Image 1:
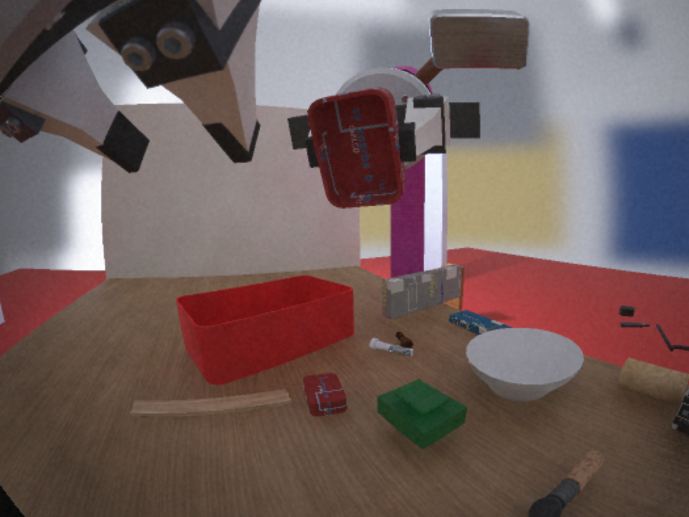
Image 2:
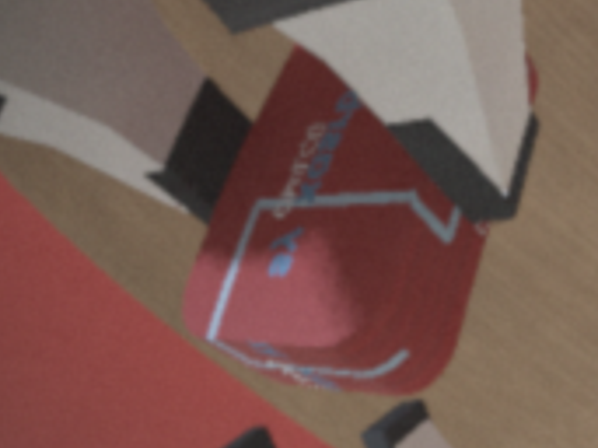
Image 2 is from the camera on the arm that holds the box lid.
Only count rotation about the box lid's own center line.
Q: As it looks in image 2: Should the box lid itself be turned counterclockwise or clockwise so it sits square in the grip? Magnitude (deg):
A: counterclockwise, 3 deg

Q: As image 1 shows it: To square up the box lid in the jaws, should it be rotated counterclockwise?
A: no

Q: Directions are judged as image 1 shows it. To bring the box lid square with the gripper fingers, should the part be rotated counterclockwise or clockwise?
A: clockwise

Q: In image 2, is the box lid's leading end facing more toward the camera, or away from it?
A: away
